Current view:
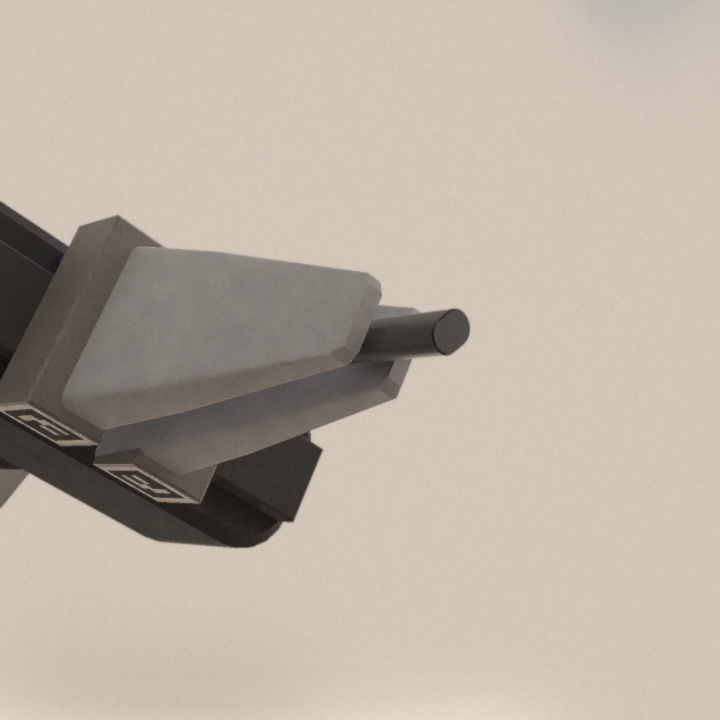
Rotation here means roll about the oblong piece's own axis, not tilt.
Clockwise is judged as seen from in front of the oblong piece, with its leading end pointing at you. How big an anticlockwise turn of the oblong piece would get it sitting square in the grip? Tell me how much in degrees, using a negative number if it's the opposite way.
28
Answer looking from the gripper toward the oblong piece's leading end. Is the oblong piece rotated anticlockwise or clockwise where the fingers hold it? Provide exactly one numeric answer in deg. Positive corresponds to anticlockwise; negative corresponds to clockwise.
28
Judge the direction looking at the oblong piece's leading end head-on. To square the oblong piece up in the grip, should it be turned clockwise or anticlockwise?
Anticlockwise
